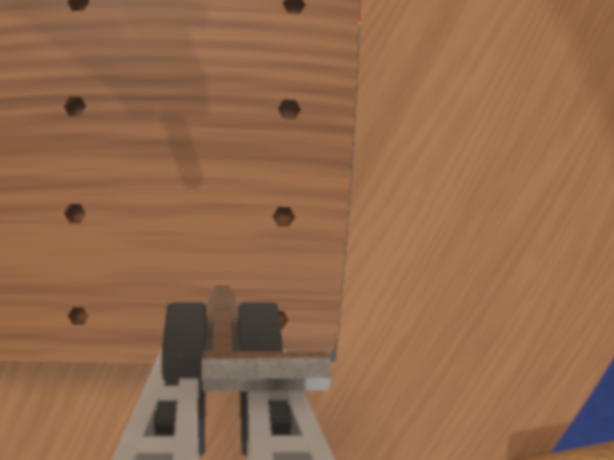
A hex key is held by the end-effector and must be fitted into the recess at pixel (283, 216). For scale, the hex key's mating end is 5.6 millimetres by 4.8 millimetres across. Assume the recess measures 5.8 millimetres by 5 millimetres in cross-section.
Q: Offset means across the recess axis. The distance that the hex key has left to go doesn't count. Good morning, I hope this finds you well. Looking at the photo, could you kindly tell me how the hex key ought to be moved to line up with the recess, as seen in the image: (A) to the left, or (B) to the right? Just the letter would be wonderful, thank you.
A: B

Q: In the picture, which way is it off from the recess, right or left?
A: left

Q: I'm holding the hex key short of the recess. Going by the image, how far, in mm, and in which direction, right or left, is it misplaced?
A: 15.6 mm, left

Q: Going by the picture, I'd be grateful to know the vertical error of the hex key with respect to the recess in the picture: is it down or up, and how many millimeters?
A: Down, 13.7 mm

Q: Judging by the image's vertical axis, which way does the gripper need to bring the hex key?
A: Up
